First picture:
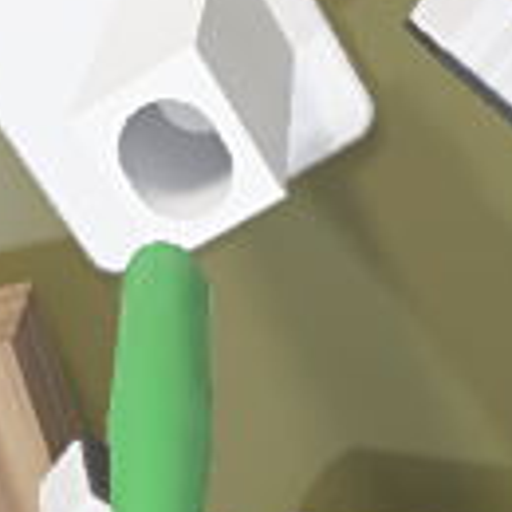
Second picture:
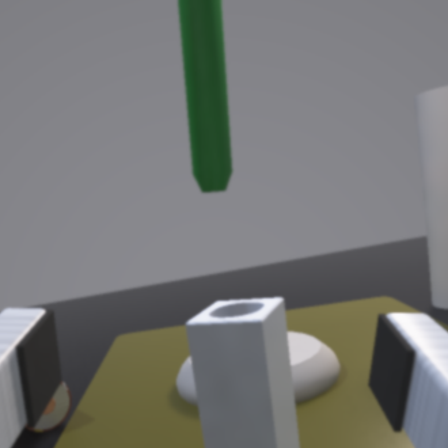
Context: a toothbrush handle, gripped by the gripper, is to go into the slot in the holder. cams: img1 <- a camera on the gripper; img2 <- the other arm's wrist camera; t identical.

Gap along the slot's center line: 28 mm
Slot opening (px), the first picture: (175, 161)
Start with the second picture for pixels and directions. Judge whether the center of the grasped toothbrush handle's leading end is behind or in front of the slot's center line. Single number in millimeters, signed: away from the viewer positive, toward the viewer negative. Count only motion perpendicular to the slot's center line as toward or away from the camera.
-3
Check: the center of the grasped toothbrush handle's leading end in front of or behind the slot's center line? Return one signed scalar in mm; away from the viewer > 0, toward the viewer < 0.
-3
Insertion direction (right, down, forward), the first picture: [0.01, -0.55, 0.84]
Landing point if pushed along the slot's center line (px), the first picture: (187, 186)
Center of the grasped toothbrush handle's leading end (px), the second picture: (214, 191)
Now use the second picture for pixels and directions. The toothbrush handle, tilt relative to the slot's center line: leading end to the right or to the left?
Left
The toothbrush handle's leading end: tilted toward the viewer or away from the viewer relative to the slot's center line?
Away
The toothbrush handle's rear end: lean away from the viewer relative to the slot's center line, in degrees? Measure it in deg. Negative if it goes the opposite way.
-2
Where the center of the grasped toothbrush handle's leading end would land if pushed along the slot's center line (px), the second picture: (230, 313)
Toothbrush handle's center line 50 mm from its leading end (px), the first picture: (158, 481)
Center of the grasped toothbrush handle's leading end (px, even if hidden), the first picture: (169, 272)
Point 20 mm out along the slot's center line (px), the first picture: (162, 219)
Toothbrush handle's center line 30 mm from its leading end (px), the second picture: (202, 40)
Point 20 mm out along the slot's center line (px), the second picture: (225, 225)
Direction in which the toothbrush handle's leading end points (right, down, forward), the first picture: [-0.06, -0.52, 0.85]
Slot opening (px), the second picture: (236, 309)
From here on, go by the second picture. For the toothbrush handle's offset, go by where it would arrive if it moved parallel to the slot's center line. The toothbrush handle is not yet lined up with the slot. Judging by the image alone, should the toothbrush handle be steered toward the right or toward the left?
Toward the right
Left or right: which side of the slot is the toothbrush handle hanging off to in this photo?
left
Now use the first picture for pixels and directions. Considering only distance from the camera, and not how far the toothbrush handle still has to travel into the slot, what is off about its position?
It is too far from the camera
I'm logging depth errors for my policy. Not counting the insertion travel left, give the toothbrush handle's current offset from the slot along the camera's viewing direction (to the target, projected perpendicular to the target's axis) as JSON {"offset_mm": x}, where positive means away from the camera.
{"offset_mm": 3}
